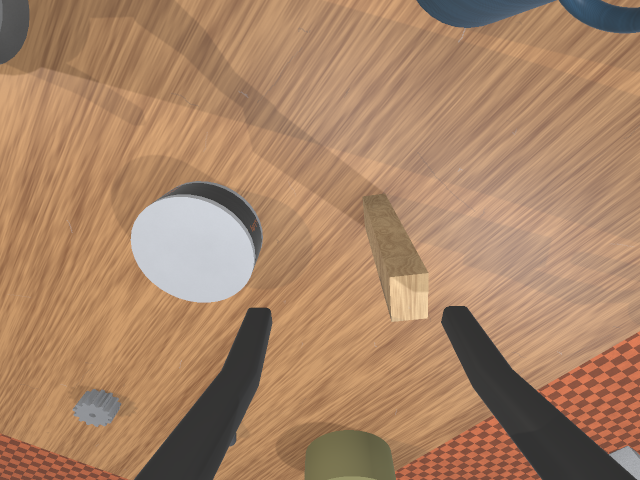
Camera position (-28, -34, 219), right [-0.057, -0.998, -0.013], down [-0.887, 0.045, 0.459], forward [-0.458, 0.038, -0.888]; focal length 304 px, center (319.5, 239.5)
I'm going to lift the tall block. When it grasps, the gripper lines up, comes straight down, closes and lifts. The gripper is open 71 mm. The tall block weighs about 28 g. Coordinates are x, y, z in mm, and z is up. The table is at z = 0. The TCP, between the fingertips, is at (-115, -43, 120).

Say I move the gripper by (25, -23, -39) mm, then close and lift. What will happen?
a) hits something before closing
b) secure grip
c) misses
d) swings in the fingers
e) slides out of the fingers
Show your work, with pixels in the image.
Open fingertips: (324, 223) and (469, 221)
Their height above the table: 81 mm
Way in: clear.
Between the pads: nothing. They close 8 mm to the side of it.
Answer: c

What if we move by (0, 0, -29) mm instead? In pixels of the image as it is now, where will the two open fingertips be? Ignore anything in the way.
(280, 277) and (421, 276)

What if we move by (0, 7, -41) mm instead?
(271, 265) and (403, 264)

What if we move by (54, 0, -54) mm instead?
(274, 158) and (418, 155)

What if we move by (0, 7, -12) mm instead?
(260, 299) and (416, 298)

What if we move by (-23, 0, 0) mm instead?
(278, 356) and (435, 356)

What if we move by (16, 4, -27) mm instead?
(268, 253) and (418, 252)

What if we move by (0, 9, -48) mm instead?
(269, 259) and (396, 258)

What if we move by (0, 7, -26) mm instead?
(265, 282) and (409, 280)
